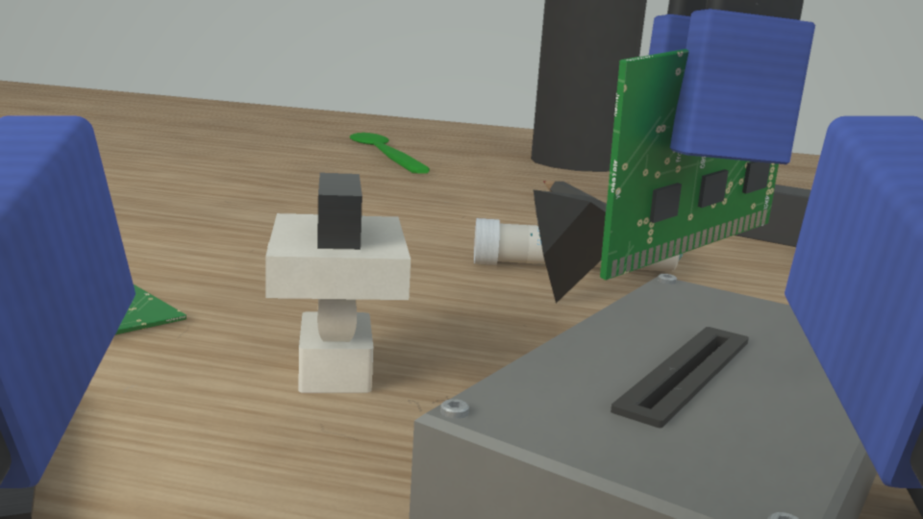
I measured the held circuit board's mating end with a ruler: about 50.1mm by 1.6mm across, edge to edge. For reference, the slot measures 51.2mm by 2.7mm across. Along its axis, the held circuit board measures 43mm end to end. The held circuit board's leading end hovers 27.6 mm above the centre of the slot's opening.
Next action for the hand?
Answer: Tilt the held circuit board's upper end 10° farther from the camera, pivoting on its leading end. Twist it 21° counterclockwise, as seen from its upper end. Shift the held circuit board 3.0 mm right and 3.7 mm farther from the camera. Then slide it straight in.

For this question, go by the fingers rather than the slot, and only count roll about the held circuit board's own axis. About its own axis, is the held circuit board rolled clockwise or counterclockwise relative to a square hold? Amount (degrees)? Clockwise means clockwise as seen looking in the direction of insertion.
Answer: 27° counterclockwise
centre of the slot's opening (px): [687, 367]
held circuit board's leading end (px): [689, 249]
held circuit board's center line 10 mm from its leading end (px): [695, 204]
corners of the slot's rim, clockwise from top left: [637, 404], [717, 334], [728, 337], [650, 408]
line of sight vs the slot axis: 68°
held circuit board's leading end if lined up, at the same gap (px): [705, 246]
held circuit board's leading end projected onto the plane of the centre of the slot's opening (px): [672, 371]
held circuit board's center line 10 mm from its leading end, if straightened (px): [696, 202]
